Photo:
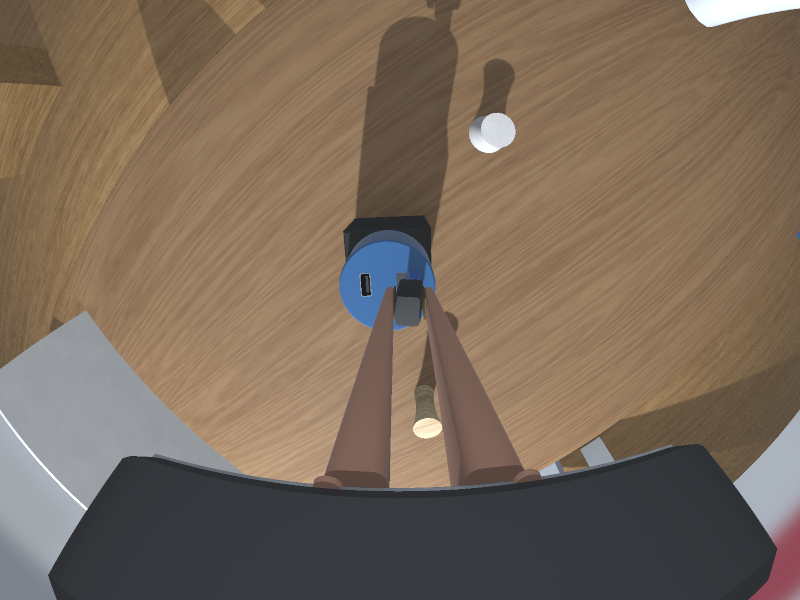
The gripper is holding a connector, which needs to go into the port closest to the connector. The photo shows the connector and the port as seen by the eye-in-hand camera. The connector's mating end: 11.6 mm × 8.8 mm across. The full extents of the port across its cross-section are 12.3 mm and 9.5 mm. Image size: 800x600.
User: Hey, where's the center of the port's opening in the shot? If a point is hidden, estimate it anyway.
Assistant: [403, 283]

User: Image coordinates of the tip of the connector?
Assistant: [413, 282]

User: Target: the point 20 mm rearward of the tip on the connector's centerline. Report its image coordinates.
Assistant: [410, 297]

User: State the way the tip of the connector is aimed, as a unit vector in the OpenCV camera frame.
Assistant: [0.11, -0.41, 0.91]

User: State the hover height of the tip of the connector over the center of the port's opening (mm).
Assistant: 1

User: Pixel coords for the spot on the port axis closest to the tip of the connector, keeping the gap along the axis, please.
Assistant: [403, 284]

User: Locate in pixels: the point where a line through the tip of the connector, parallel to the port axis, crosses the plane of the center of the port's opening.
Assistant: [413, 281]

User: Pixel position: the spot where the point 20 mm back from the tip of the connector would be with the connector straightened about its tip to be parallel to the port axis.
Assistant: [414, 295]

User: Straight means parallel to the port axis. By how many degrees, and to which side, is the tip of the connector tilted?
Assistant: 7° to the right

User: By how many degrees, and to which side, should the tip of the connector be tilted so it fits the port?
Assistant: 7° to the left

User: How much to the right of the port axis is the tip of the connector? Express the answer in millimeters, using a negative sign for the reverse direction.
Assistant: 5

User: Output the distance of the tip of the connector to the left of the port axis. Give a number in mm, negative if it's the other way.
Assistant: -5

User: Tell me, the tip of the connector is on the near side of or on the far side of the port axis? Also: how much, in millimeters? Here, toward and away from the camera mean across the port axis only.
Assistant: 1 mm to the near side

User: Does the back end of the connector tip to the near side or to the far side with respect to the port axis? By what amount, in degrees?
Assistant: 3° to the far side

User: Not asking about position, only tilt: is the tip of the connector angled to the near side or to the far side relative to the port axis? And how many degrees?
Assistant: 3° to the near side
